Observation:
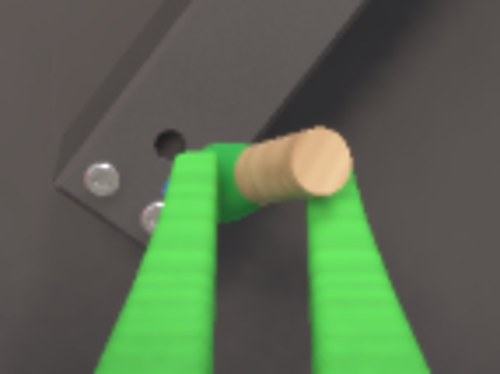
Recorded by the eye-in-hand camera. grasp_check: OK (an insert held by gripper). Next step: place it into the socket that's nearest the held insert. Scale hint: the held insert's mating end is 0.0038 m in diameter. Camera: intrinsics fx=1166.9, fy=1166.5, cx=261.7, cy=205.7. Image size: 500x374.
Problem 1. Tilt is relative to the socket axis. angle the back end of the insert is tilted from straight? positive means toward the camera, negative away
+19°
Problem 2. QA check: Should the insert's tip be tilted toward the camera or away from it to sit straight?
The tip should be tilted 19° toward the camera.
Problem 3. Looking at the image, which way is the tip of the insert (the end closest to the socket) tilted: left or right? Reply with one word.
left
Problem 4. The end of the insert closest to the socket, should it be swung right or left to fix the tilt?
It should be swung right.
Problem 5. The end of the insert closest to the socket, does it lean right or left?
It leans left.
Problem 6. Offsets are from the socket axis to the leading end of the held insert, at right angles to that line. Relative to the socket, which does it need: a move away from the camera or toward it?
toward
